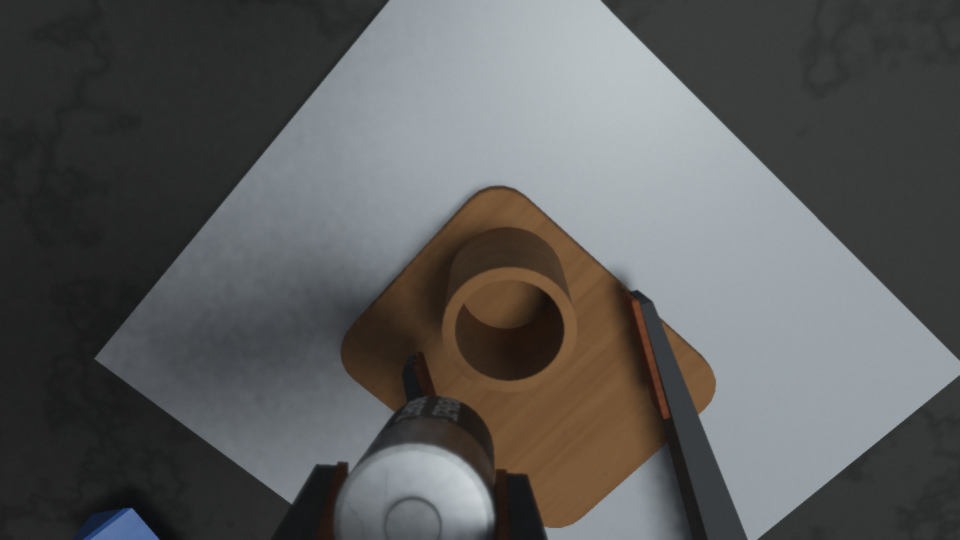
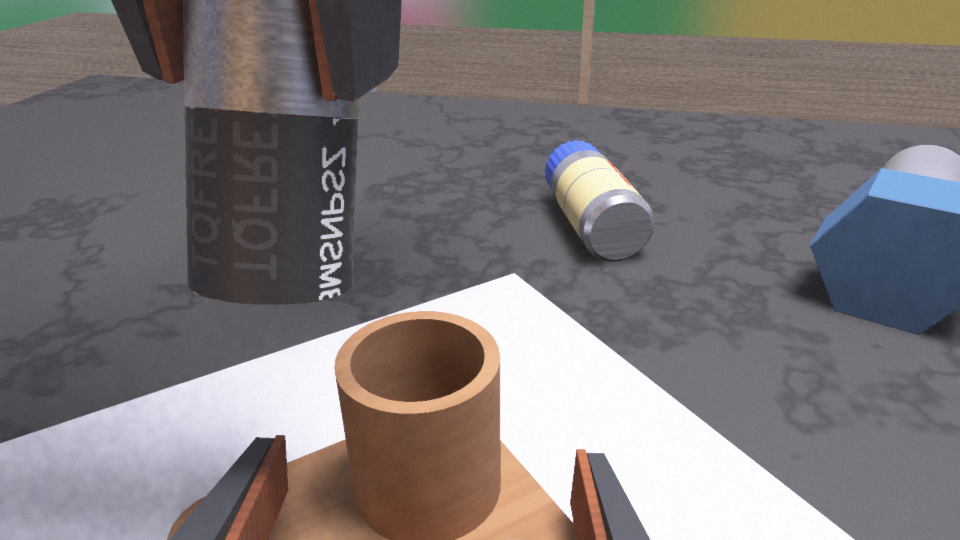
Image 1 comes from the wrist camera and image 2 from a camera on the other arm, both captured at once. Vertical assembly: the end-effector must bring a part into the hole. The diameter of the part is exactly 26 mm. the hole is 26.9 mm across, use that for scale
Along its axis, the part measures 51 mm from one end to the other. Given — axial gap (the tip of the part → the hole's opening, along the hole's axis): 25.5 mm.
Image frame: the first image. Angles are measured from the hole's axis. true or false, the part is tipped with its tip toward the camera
false
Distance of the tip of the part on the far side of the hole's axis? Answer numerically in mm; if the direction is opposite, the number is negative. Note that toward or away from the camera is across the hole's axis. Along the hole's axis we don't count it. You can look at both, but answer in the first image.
19.4
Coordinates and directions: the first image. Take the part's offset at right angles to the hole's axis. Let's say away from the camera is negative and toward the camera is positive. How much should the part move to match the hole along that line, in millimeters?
+19.4 mm
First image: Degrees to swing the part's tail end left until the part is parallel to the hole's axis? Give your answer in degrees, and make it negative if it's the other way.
-1
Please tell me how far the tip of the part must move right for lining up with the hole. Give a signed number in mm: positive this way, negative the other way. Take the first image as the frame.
16.1
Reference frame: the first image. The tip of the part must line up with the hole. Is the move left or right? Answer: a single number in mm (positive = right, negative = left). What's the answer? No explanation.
16.1
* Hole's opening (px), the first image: (509, 331)
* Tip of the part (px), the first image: (436, 453)
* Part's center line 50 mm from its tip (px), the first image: (413, 524)
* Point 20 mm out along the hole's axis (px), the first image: (511, 366)
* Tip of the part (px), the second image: (272, 285)
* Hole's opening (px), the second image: (417, 356)
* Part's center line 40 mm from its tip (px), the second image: (274, 32)
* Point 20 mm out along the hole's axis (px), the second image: (410, 271)
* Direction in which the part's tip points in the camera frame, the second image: [-0.07, 0.97, 0.21]
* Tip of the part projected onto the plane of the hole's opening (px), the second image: (296, 402)
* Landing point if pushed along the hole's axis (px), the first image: (442, 399)
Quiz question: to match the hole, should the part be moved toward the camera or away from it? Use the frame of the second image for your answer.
Away from it
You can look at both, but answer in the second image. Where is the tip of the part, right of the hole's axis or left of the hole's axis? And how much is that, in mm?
Left, 23.9 mm
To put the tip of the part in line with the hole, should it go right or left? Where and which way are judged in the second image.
Right
